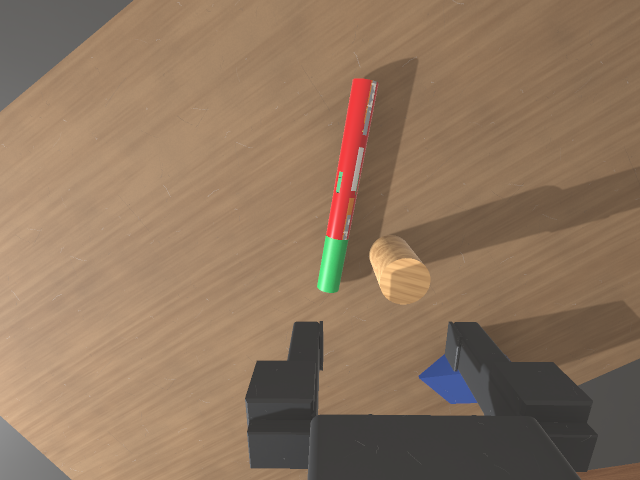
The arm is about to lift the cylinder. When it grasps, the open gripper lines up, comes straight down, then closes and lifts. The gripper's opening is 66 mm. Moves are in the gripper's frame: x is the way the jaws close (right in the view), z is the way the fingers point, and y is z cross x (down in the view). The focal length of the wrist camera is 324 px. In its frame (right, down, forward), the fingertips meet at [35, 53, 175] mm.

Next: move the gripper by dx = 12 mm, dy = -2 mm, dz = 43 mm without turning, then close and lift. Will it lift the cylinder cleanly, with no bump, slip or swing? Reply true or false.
false

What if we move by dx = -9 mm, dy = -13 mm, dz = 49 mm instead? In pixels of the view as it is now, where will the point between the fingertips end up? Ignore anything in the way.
[359, 277]

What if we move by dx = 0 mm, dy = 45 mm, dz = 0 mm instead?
[380, 405]

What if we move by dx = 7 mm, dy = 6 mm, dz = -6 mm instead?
[399, 353]

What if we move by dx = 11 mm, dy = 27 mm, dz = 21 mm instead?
[394, 356]

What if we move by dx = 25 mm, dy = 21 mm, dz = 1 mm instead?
[427, 369]

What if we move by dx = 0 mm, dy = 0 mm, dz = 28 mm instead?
[376, 312]

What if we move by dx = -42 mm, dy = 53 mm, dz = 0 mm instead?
[308, 415]

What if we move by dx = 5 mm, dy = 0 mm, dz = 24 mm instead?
[386, 314]
